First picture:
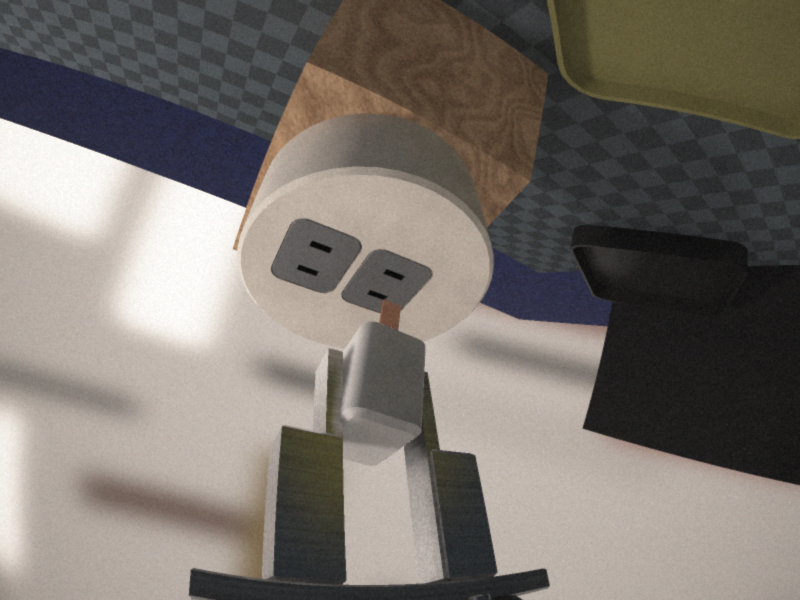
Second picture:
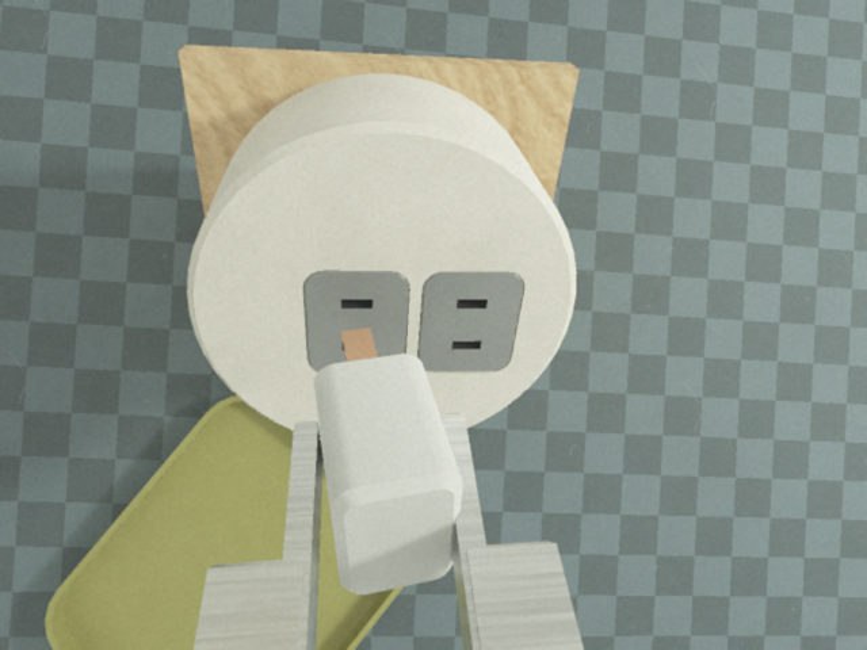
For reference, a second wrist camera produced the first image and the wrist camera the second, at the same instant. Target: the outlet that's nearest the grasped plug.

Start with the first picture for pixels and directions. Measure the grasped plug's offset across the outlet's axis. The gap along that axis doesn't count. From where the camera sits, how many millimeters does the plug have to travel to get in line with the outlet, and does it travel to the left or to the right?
0.6 mm, to the right
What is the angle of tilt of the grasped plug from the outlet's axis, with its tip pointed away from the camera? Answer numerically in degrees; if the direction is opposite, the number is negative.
6
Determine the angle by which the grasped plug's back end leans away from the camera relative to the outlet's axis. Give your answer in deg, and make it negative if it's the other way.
-6
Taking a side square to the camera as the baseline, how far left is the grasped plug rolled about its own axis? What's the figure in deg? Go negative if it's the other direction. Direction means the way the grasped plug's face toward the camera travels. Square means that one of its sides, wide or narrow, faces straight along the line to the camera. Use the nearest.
-20
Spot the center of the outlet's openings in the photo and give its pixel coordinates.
[385, 285]
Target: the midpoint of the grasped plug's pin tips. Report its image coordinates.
[383, 314]
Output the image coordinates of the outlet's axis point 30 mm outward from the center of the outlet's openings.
[385, 355]
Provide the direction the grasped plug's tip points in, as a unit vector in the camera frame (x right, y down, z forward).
[0.08, -0.69, 0.72]
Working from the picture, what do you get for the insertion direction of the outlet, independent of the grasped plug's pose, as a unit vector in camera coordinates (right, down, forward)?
[-0.02, -0.77, 0.64]
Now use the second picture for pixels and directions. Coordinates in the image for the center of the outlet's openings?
[357, 325]
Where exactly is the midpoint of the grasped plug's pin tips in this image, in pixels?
[357, 352]
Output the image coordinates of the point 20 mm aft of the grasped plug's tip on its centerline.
[371, 416]
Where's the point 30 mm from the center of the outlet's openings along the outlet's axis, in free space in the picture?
[357, 410]
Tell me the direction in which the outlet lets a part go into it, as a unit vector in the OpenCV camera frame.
[-0.09, -0.58, 0.81]
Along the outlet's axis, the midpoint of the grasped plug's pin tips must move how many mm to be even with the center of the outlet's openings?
12.5 mm
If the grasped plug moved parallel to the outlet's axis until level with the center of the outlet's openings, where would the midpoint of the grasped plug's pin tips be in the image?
[356, 321]
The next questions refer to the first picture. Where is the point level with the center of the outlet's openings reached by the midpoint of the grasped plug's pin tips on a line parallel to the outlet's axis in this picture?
[383, 287]
